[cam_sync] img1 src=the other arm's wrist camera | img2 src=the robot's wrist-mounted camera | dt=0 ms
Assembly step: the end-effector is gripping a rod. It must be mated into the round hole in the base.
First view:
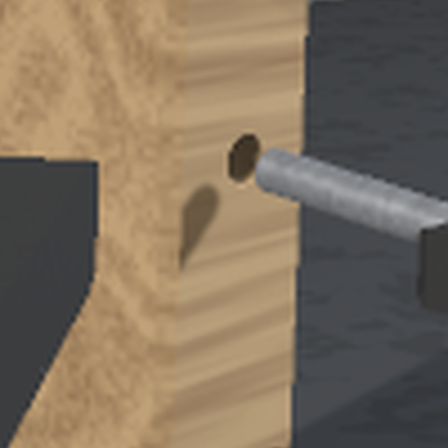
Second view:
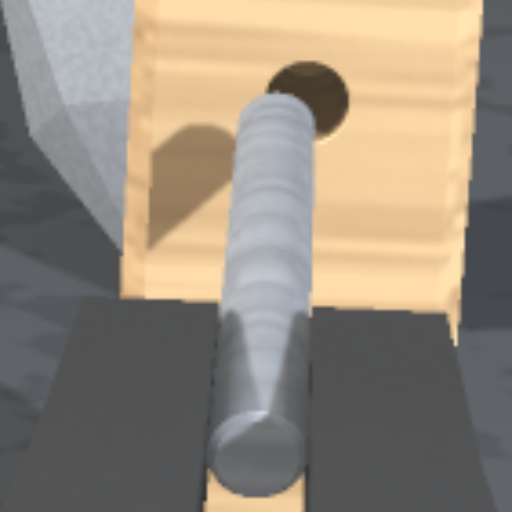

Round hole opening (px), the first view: x=245, y=159
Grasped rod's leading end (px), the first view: x=267, y=168
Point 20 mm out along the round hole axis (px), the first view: x=416, y=191
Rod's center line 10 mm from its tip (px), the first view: x=351, y=196
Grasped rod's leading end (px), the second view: x=276, y=125
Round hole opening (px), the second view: x=306, y=103
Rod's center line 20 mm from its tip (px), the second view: x=265, y=306
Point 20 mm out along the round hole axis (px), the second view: x=304, y=232
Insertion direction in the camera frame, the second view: [-0.05, -0.21, 0.98]
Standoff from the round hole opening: 0.4 cm
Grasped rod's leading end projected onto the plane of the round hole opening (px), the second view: x=277, y=102
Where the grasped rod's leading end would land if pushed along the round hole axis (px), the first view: x=233, y=162
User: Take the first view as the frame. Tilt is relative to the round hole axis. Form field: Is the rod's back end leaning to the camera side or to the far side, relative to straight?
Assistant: The back end leans 2° to the far side.
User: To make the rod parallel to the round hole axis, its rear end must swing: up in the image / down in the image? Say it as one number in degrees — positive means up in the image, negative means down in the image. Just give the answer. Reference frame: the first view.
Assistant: 6
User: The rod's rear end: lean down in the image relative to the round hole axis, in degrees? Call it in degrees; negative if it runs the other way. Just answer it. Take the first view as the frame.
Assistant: 6
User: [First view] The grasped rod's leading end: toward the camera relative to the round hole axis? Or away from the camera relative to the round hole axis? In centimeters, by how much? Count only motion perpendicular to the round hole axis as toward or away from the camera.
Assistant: 0.2 cm toward
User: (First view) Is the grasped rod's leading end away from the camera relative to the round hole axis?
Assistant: No
